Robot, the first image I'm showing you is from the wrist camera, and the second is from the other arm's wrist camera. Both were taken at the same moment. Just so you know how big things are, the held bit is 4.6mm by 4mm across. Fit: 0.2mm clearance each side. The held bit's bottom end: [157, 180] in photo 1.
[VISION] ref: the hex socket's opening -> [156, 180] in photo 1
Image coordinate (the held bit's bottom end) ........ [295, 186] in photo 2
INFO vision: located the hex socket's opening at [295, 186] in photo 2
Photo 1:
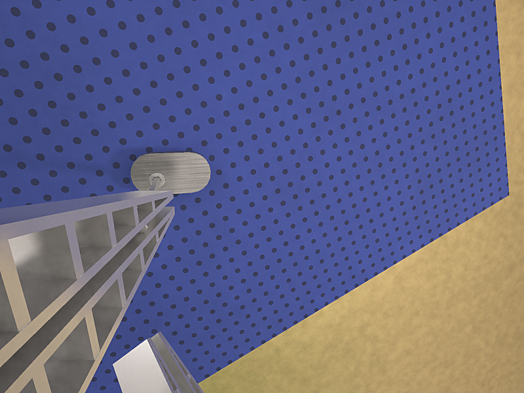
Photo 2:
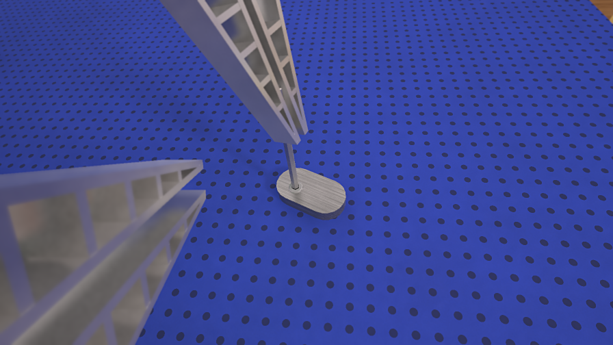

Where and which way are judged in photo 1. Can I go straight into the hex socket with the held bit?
Yes. It's lined up and straight, so guide it straight in.
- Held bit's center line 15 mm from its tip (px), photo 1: [154, 186]
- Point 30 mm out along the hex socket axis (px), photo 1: [152, 193]
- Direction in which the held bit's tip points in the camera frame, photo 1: [-0.28, -0.27, 0.92]
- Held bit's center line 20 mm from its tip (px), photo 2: [291, 166]
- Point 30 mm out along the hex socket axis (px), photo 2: [289, 154]
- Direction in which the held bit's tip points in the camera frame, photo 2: [0.08, 0.62, 0.78]
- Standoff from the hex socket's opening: 0.2 mm
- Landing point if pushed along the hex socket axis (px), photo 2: [295, 186]
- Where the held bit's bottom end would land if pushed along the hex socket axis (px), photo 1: [157, 180]
